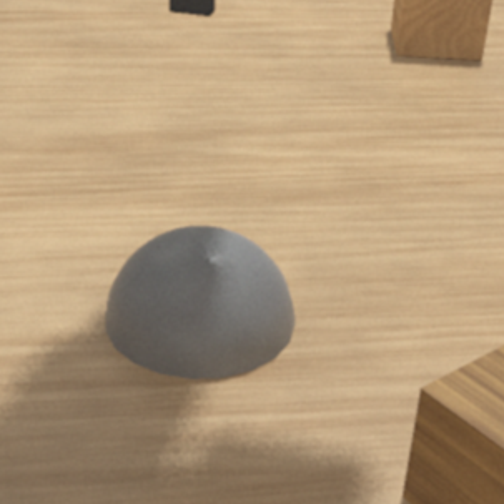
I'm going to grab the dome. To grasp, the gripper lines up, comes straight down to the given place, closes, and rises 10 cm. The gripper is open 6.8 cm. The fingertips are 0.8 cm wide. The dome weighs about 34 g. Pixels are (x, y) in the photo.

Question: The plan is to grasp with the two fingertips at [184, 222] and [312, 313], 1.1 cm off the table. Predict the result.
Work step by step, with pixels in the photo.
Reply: Way in: clear.
The fingers overlap it by 1.4 cm from their tips.
They meet a corner or a slope.
That's too steep for friction to hold.
Answer: It slips out as the fingers close.
